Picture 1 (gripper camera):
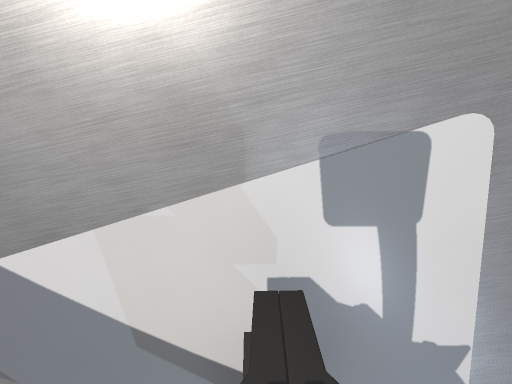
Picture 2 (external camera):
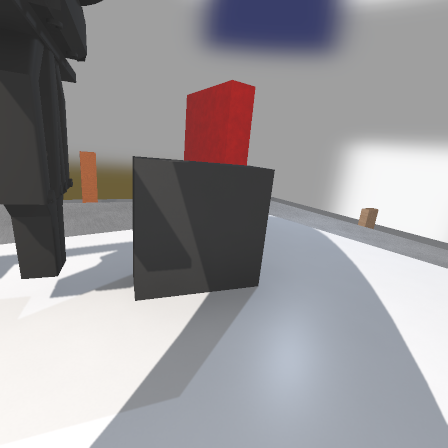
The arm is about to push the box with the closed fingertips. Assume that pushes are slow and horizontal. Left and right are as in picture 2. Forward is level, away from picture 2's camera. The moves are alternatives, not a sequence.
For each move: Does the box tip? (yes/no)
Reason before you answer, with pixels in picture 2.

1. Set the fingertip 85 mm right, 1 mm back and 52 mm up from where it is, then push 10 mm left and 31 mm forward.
Center of mass: (199, 225)
Path: (220, 180) to (203, 173)
The push is 67 mm up, and the edge of the base is 16 mm past the center of mass.
Tipping takes table friction over about 0.2, and most tables have more.
Answer: yes

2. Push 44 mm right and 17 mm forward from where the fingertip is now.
Center of mass: (199, 225)
Path: (45, 268) to (142, 262)
The push is 15 mm up, and the edge of the base is 37 mm past the center of mass.
Tipping takes table friction over about 2.5, and most tables have less.
Answer: no
